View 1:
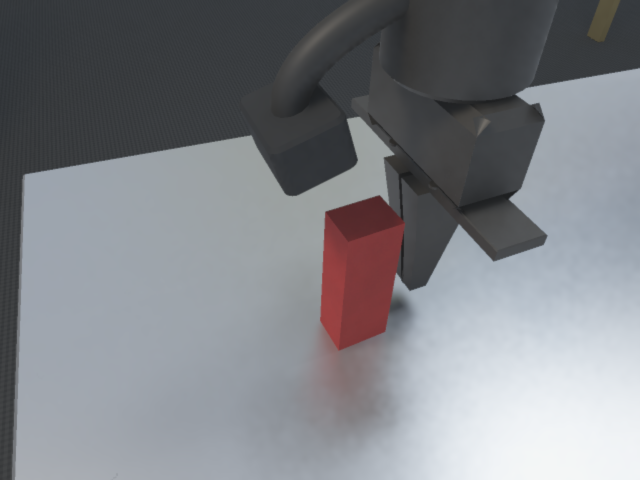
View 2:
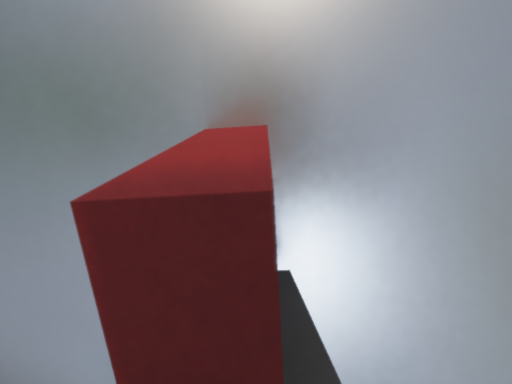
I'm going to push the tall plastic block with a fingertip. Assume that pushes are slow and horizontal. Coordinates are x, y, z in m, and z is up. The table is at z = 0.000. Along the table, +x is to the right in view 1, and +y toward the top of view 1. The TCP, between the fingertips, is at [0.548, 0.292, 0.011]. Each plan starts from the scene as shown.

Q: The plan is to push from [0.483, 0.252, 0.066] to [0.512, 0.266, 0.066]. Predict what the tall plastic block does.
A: It starts to tip over.

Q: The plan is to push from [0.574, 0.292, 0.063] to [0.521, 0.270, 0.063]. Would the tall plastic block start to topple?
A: Yes

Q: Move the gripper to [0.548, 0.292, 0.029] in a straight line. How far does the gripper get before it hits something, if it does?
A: All the way

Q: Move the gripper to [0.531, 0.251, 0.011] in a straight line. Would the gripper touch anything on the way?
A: Yes.

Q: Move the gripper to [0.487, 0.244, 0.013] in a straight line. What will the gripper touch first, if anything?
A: The tall plastic block
